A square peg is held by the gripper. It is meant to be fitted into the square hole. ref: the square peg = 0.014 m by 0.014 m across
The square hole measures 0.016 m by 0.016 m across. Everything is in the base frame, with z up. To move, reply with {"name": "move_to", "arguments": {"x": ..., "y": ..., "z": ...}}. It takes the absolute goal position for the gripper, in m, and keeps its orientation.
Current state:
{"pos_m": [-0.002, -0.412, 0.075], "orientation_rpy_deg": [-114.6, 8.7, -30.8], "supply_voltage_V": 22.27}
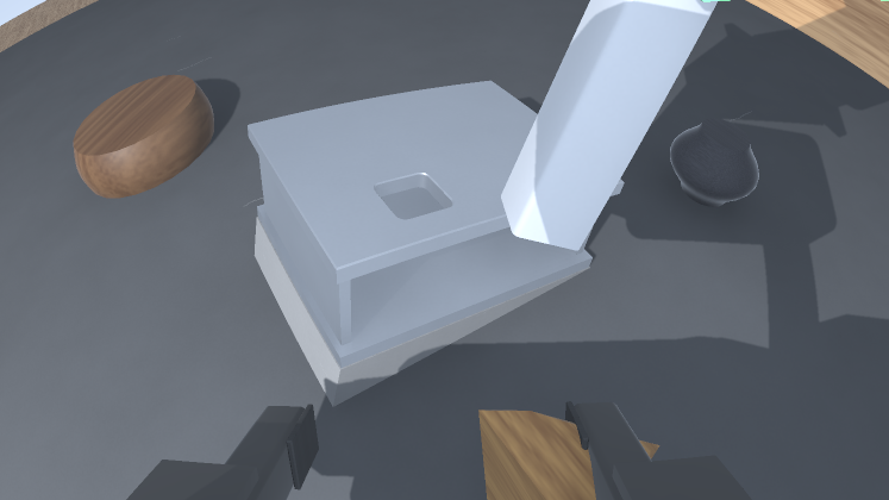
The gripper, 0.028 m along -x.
{"name": "move_to", "arguments": {"x": -0.030, "y": -0.412, "z": 0.075}}
